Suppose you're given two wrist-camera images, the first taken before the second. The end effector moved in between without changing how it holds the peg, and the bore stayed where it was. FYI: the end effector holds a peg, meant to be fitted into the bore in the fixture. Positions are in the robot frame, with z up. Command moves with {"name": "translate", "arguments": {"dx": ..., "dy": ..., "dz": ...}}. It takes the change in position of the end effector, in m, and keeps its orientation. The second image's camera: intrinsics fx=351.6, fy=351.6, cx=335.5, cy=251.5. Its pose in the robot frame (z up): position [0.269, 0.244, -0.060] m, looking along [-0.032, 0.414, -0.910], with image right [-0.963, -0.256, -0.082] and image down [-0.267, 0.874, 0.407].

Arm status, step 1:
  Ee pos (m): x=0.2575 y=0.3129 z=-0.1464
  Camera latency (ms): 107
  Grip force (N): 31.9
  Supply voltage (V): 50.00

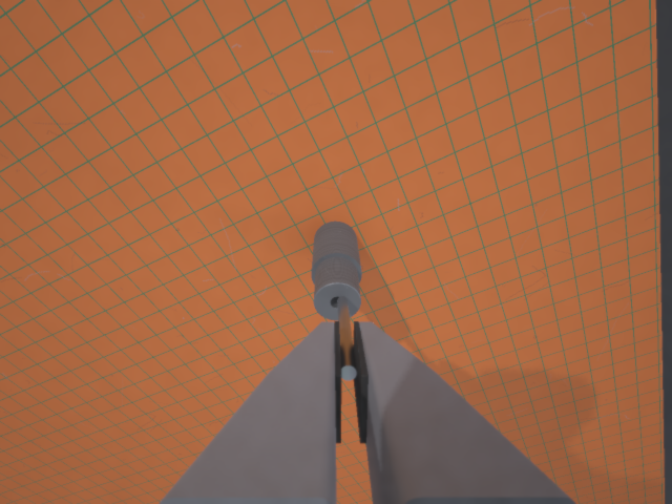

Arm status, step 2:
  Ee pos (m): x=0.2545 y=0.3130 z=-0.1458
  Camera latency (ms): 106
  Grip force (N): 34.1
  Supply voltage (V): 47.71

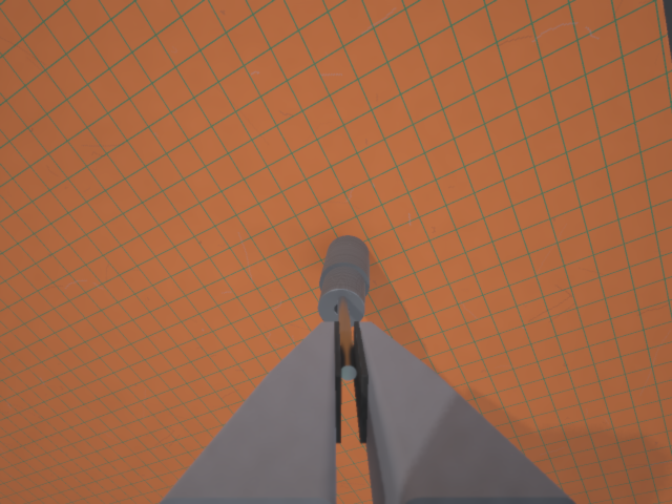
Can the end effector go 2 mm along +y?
{"name": "translate", "arguments": {"dx": 0.0000, "dy": 0.0020, "dz": 0.0000}}
